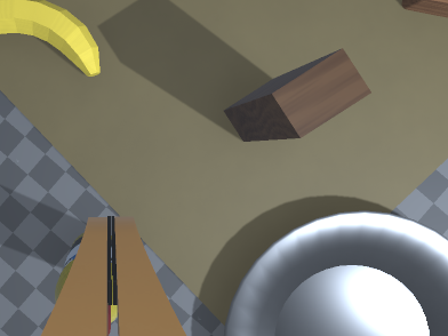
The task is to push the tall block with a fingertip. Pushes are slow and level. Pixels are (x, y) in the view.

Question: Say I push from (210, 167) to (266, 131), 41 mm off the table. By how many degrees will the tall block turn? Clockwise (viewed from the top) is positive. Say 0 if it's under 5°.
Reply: -13
